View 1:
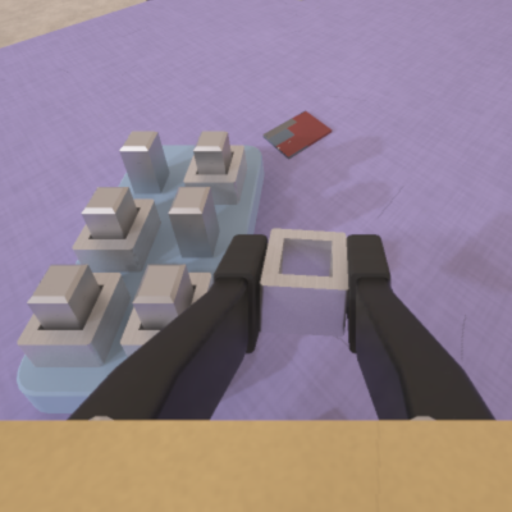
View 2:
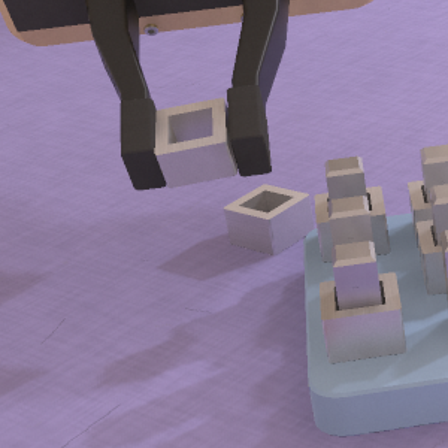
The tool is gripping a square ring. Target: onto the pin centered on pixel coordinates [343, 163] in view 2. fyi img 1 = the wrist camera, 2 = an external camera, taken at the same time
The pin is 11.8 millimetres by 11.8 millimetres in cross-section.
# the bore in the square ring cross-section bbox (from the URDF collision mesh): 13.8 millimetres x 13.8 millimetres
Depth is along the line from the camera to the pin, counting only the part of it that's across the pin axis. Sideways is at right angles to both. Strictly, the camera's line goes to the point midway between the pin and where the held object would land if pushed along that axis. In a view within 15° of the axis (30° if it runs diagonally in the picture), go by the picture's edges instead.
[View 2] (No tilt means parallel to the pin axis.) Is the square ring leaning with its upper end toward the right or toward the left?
Its upper end is leaning toward the left.

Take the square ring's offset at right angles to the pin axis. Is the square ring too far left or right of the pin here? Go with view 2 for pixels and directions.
left

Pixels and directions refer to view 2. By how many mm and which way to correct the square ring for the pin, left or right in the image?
43 mm right

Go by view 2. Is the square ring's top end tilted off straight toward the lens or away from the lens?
Toward the lens, 18 degrees.

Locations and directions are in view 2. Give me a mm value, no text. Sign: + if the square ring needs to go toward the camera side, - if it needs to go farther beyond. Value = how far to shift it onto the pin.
11

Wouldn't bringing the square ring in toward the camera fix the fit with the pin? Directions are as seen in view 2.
Yes
